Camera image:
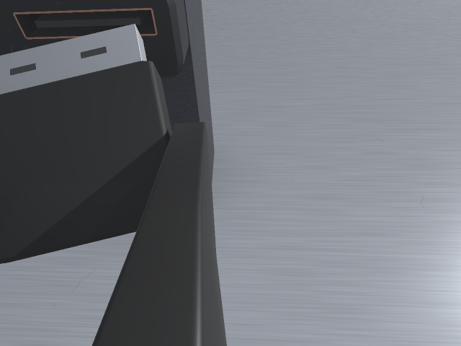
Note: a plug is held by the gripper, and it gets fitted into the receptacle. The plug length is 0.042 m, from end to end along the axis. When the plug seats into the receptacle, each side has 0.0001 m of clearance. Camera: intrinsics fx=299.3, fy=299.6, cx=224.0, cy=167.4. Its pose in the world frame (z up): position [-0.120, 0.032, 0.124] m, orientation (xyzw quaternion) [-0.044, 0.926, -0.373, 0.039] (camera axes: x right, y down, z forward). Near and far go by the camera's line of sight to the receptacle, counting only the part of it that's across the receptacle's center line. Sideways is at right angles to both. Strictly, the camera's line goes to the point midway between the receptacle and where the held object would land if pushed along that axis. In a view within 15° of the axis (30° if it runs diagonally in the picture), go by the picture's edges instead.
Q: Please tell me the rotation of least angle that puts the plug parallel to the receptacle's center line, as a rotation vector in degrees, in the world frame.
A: [29, 2, -14]

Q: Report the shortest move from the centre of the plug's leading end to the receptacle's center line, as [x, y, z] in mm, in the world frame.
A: [-0.1, 0.0, 0.0]

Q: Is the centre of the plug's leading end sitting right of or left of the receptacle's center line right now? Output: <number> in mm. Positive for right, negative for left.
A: 0.0

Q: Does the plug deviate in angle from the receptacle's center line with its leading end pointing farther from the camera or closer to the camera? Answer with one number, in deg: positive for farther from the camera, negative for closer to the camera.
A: -7

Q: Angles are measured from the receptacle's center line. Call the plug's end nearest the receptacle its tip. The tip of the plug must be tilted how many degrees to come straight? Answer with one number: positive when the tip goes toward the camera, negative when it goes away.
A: -7°

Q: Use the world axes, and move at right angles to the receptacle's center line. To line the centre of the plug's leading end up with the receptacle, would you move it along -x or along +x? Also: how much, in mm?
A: 0.1 mm -x

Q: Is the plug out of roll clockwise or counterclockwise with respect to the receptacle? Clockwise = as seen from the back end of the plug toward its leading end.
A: Counterclockwise

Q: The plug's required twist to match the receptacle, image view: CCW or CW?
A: CW

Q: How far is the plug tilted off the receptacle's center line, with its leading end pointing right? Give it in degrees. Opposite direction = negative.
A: -32

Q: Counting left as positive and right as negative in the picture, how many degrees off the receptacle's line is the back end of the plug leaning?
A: -32°

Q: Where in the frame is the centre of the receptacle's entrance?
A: (86, 24)

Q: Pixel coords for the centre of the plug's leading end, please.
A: (63, 49)

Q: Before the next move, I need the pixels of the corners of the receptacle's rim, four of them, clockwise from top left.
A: (14, 14), (151, 9), (155, 33), (26, 37)

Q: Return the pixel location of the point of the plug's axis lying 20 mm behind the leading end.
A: (73, 133)

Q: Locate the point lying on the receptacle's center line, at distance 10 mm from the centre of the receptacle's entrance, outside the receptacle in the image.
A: (71, 41)

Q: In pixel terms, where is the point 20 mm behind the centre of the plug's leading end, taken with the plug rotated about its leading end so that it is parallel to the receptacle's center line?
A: (17, 101)

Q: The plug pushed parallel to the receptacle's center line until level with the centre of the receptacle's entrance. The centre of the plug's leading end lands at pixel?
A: (86, 24)
